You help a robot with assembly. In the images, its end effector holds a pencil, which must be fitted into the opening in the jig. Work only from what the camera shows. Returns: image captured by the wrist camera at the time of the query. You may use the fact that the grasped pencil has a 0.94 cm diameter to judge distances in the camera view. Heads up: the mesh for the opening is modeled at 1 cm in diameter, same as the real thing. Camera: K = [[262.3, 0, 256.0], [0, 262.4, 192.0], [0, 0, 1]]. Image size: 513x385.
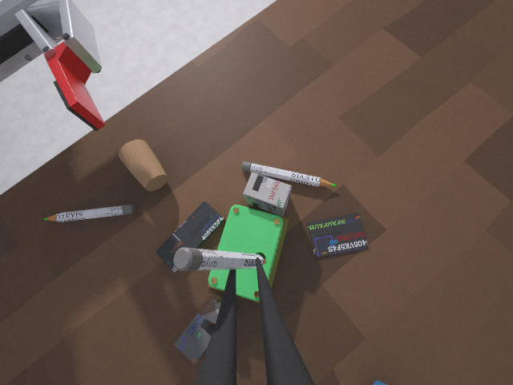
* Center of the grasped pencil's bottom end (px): [266, 261]
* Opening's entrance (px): [259, 258]
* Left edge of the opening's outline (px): [253, 258]
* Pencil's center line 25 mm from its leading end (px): [251, 261]
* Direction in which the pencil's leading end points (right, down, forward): [0.40, 0.24, 0.88]
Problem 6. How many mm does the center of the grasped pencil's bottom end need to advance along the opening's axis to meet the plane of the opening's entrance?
Unclear when looking along the axis: about 19 to 41 mm. A side view would help.
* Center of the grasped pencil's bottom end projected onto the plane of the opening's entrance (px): [267, 262]
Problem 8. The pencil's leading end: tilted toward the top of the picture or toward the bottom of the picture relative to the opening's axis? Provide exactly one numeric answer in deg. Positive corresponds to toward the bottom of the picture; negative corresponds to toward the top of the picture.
0
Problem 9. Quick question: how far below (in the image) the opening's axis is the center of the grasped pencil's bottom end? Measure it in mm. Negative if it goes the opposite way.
3
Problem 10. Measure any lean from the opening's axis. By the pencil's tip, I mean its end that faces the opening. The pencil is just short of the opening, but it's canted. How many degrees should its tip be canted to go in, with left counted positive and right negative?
+19°
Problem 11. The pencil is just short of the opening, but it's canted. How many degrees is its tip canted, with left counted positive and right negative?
-19°
